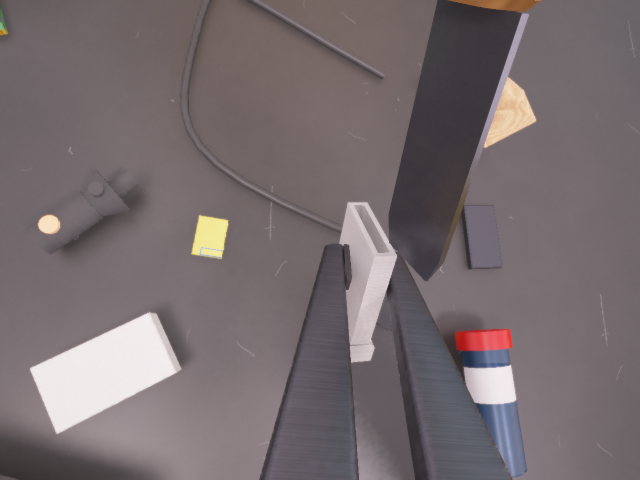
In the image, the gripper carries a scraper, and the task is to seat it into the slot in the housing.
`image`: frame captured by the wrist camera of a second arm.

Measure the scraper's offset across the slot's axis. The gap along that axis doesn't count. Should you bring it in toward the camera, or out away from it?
Out away from it
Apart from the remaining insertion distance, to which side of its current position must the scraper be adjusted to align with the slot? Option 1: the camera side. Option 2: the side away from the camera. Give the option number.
2
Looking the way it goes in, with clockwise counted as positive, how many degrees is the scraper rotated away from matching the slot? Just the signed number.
-11
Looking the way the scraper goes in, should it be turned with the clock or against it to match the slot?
With it
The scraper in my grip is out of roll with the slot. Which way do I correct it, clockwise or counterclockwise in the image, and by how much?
Clockwise, by 11°.
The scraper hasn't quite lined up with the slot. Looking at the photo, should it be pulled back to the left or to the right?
It should be pulled back to the left.
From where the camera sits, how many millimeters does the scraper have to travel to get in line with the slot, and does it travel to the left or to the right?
12.9 mm, to the left
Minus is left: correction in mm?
-12.9 mm
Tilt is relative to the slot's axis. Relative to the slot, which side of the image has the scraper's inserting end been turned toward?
Right
